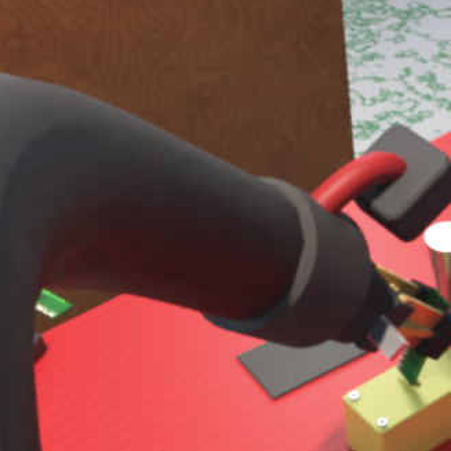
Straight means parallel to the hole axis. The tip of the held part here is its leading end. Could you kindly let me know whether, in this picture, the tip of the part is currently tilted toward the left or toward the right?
The tip is tilted toward the left.
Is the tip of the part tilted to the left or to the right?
The tip is tilted to the left.
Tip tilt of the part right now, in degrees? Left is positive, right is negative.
+19°
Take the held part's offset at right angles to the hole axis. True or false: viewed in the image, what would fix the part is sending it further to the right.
True
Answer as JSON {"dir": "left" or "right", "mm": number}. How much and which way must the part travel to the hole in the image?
{"dir": "right", "mm": 3}
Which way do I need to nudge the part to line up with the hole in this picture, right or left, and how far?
Right, 3 mm
